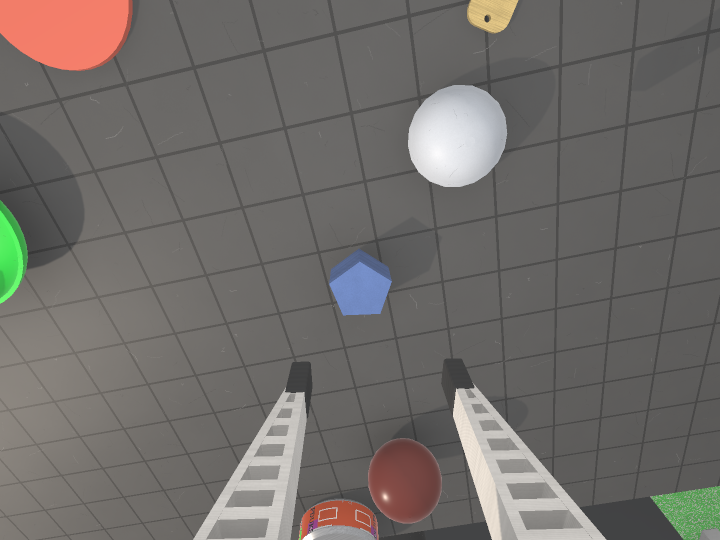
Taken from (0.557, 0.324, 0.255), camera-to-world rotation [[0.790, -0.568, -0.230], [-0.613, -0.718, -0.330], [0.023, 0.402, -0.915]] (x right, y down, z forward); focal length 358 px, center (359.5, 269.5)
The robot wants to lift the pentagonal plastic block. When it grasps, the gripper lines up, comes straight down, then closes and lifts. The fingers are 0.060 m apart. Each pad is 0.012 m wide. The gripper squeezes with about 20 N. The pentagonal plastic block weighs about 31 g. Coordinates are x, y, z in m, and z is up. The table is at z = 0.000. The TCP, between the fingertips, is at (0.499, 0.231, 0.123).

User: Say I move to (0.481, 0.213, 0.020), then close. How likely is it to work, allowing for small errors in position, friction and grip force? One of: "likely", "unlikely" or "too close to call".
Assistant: likely

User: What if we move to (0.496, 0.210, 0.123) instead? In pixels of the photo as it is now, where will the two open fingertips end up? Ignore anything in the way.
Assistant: (336, 404) and (461, 401)

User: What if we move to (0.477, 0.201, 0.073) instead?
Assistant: (325, 367) and (420, 365)

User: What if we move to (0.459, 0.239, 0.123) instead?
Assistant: (237, 404) and (363, 402)

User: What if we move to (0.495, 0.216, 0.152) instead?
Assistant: (323, 450) and (472, 446)

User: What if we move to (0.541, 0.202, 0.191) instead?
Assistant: (468, 522) and (676, 516)

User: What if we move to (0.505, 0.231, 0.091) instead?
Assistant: (326, 328) and (437, 326)

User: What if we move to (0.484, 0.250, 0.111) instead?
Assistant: (266, 348) and (390, 345)
